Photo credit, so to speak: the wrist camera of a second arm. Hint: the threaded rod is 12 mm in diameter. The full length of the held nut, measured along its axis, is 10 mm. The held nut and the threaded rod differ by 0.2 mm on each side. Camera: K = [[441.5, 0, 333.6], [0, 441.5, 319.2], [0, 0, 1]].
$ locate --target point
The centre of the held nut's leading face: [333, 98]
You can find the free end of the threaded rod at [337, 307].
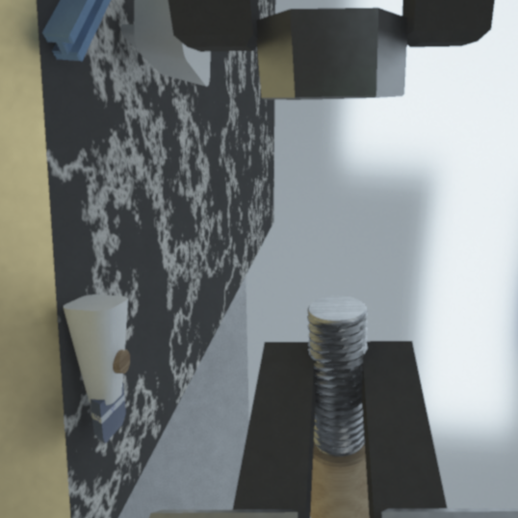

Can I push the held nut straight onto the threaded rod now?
Yes. It's lined up and straight, so slide it straight on.
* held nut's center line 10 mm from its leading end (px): [332, 20]
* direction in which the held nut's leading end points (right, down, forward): [0.02, 0.89, 0.46]
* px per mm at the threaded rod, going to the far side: 2.3
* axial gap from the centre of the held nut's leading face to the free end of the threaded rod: 36.1 mm
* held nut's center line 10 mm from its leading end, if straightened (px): [332, 20]
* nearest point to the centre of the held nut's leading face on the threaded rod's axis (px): [333, 98]
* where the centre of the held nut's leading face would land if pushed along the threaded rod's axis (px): [337, 307]
